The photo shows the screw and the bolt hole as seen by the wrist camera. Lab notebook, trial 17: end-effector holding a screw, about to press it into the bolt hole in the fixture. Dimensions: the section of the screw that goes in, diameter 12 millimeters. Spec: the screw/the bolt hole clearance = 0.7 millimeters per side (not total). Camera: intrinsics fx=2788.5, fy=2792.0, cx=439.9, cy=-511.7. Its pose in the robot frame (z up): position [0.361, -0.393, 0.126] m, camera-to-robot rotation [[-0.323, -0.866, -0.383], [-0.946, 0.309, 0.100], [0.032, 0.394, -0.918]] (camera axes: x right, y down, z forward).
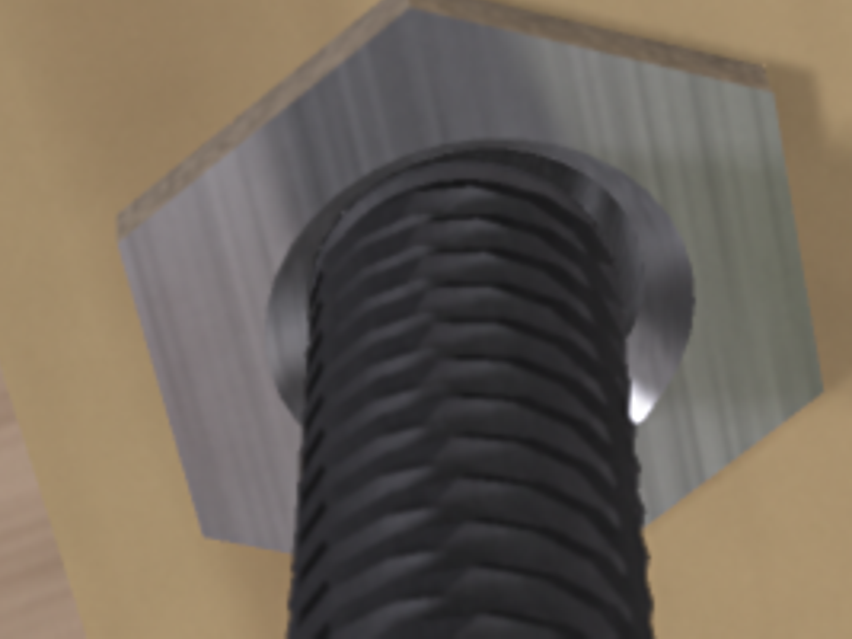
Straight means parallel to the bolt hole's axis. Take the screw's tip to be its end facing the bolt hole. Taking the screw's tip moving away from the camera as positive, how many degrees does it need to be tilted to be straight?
-2°
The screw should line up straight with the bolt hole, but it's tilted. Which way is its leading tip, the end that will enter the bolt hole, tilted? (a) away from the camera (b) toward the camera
a
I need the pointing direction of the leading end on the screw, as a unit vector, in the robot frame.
[-0.04, -0.02, -1.00]
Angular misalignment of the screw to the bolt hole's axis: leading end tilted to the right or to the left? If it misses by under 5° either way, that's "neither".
Right
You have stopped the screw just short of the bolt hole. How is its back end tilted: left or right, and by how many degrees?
Left, 6°
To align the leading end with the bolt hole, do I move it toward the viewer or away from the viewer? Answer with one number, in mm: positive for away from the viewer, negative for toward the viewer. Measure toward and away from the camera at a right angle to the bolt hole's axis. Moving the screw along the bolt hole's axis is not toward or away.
2.4
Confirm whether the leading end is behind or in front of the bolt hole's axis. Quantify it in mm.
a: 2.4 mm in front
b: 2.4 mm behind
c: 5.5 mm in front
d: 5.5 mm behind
a
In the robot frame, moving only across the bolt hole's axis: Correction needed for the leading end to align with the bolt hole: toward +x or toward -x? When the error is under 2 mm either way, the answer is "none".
-x
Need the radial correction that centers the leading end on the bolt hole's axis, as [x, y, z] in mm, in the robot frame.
[-2.5, 0.1, 0.0]
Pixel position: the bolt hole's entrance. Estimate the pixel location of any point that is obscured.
(481, 320)
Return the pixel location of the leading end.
(465, 284)
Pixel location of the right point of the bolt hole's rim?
(650, 284)
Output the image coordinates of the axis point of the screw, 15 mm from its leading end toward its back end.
(469, 573)
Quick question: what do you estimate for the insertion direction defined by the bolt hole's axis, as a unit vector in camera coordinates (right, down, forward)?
[-0.11, -0.38, 0.92]
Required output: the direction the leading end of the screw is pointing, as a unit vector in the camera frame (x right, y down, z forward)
[0.00, -0.37, 0.93]
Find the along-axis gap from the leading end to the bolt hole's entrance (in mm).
0.8 mm
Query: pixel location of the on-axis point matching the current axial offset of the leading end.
(484, 333)
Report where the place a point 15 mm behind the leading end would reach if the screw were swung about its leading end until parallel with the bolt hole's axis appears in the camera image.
(521, 576)
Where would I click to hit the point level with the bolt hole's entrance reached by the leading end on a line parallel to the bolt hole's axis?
(462, 271)
